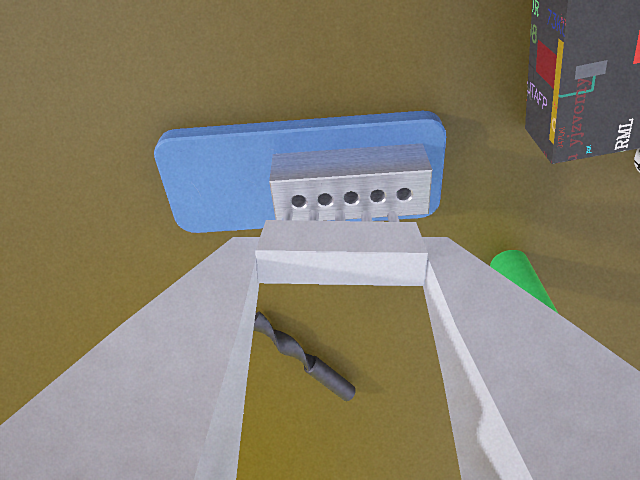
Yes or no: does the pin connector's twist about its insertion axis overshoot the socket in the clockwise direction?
Yes
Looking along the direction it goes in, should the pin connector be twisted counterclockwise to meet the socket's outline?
Yes.
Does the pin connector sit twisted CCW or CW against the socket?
It sits twisted 4° CW.
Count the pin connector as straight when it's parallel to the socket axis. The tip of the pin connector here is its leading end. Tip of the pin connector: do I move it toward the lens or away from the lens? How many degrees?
Toward the lens, 15°
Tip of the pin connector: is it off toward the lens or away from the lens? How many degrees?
Away from the lens, 15°
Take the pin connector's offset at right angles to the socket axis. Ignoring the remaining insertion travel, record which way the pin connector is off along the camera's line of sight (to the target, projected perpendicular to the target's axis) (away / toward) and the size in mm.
Away, 4.4 mm
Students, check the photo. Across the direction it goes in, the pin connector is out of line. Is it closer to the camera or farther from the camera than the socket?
Farther
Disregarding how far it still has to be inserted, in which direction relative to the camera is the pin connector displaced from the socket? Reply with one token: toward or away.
away
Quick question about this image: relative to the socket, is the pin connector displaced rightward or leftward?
It's displaced leftward.
